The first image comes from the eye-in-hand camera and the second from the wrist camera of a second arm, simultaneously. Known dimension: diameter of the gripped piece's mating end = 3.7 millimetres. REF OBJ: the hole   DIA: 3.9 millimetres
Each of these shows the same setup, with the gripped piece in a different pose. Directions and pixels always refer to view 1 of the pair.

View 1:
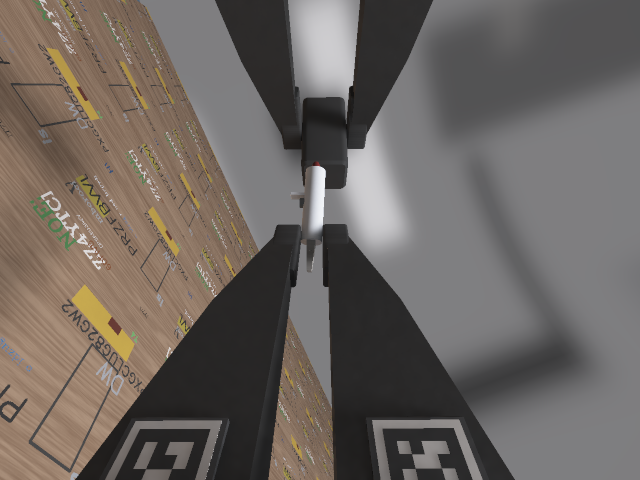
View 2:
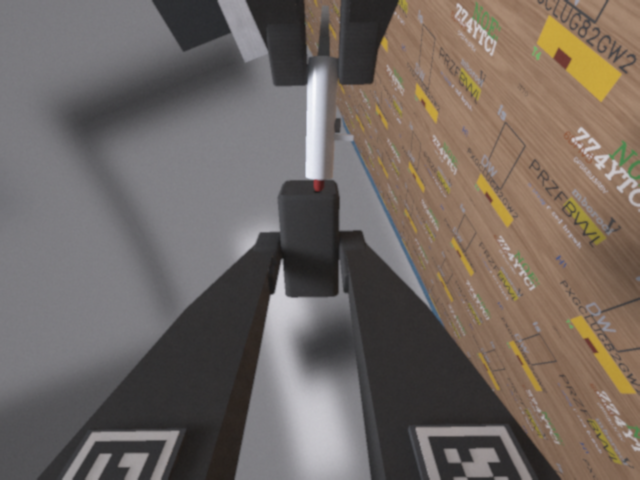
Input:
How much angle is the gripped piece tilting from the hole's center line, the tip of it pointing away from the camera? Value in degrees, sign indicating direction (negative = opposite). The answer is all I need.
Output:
-5
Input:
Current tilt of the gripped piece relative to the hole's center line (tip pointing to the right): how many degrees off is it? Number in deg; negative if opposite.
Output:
3
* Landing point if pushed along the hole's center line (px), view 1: [316, 157]

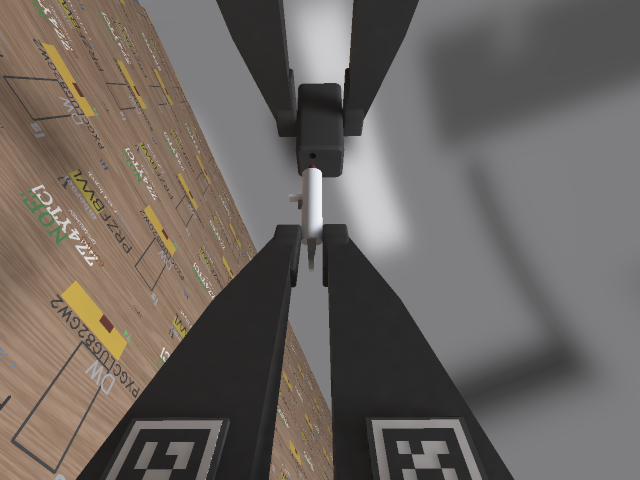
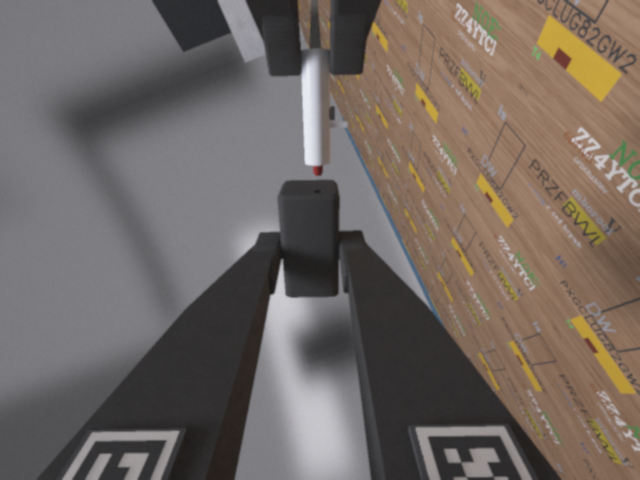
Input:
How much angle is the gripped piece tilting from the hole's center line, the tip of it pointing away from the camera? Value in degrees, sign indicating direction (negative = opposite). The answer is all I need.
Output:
-1
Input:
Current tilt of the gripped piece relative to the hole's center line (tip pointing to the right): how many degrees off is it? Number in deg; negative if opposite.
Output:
0
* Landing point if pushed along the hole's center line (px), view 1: [312, 156]

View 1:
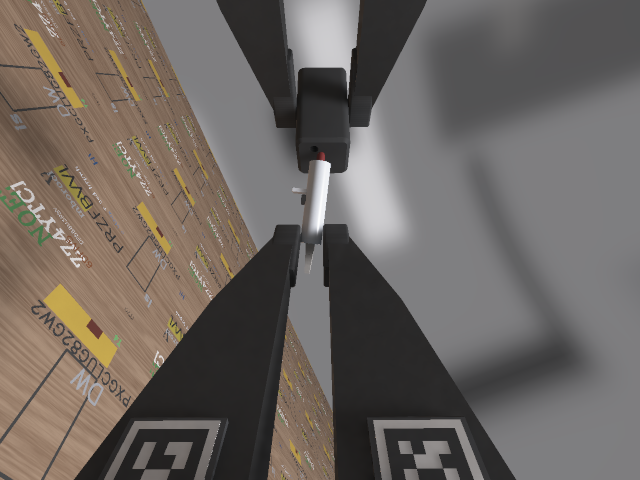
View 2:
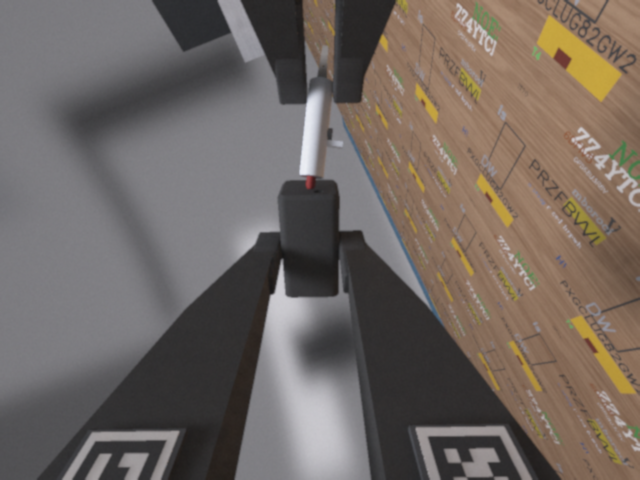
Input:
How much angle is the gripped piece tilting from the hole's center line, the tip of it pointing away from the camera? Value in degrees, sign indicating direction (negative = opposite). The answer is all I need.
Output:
-23
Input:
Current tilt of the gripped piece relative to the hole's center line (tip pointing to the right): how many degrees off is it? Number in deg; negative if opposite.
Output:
7
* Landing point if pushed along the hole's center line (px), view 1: [321, 151]

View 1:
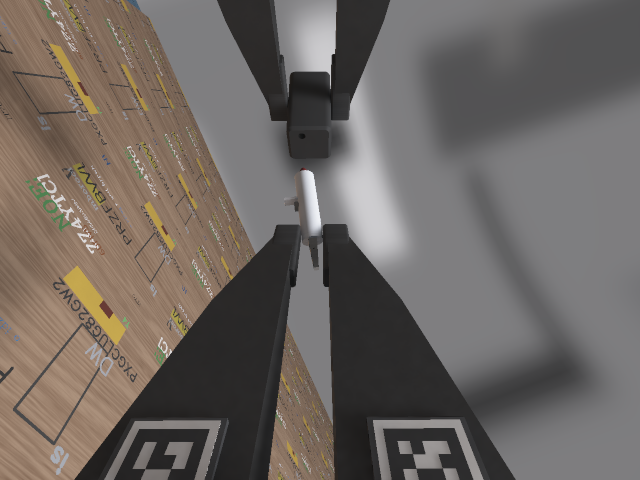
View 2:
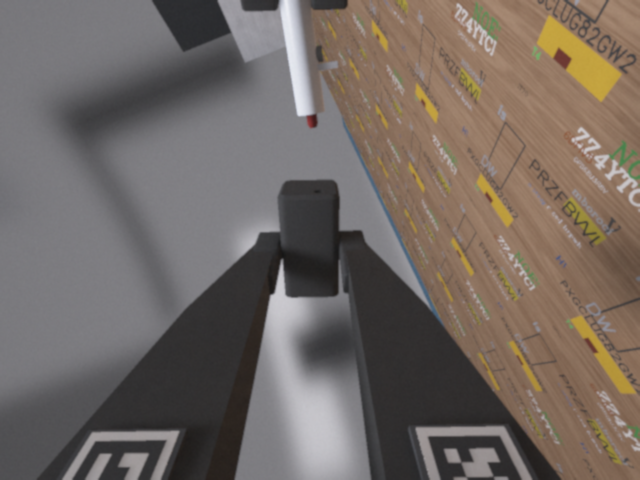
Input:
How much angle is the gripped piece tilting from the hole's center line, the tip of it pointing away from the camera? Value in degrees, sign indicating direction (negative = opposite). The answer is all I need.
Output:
1
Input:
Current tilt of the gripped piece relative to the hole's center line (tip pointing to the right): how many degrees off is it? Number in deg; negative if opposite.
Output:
-7
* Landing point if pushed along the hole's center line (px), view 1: [304, 134]

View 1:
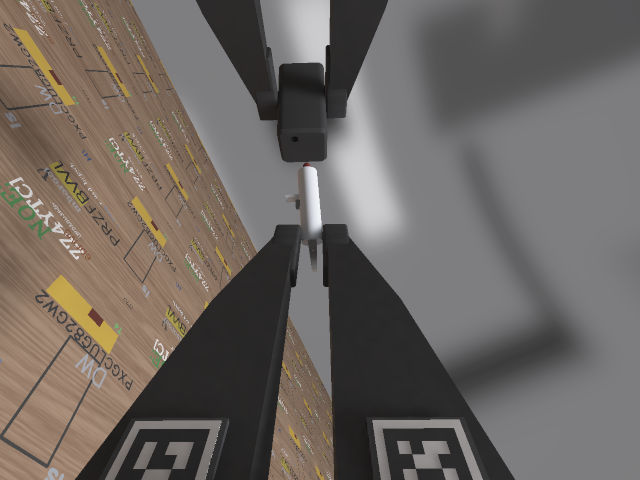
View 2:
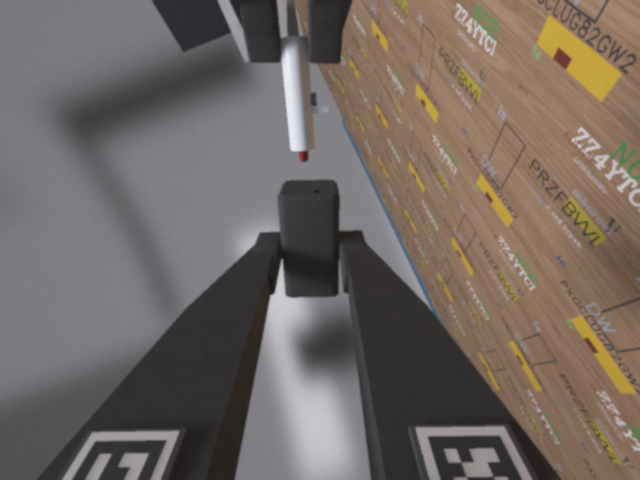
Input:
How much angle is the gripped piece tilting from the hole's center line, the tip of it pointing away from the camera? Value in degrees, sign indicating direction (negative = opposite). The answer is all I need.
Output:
-2
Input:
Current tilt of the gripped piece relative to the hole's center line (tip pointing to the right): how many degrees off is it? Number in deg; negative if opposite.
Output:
-3
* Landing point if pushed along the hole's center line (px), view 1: [306, 146]
